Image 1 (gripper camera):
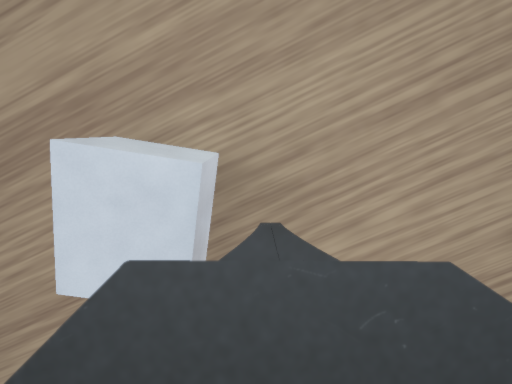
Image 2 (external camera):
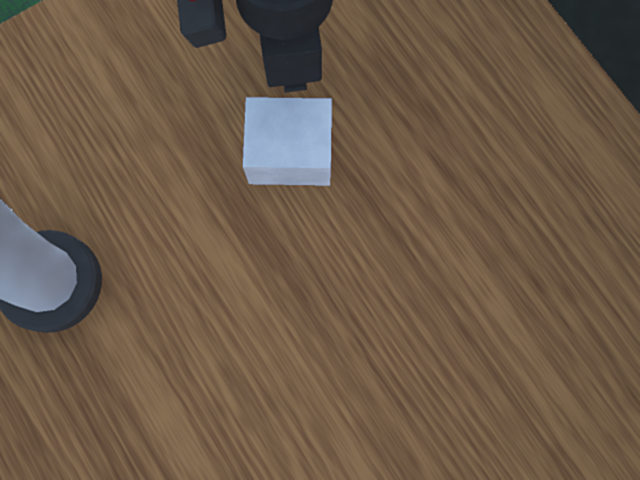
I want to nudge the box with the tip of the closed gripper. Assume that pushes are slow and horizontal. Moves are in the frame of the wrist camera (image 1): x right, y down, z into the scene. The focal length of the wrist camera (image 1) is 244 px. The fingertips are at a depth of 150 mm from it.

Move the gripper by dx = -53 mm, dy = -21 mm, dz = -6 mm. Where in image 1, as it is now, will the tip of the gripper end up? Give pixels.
(180, 193)

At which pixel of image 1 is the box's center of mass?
(147, 214)

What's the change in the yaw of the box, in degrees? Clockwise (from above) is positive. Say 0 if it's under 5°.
-17
